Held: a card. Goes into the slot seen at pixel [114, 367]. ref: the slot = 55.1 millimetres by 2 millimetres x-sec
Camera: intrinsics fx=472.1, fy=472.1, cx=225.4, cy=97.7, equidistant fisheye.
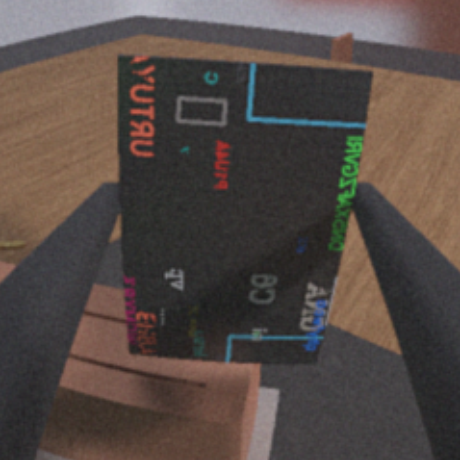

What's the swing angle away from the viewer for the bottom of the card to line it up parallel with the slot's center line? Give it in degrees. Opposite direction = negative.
2

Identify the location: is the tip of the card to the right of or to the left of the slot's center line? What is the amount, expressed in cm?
Right, 3.14 cm

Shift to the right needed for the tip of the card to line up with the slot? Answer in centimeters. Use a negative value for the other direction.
-3.14

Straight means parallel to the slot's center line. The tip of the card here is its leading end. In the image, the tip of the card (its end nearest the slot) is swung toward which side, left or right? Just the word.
left

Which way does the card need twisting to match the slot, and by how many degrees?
Clockwise, 10°

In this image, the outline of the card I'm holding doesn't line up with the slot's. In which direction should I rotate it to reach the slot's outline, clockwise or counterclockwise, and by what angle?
Clockwise, 10°.

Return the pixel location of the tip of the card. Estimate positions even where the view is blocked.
(222, 361)

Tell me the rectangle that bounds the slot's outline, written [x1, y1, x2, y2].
[35, 343, 205, 387]

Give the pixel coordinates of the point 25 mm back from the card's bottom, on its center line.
(228, 298)

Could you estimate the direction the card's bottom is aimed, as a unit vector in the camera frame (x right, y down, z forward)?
[-0.06, 0.96, 0.27]

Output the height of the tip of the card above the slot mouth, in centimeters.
0.38 cm

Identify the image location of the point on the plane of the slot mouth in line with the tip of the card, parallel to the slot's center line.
(223, 369)

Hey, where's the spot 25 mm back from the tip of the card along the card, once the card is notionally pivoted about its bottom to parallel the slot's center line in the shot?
(221, 301)

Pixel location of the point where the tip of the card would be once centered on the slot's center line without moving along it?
(112, 359)
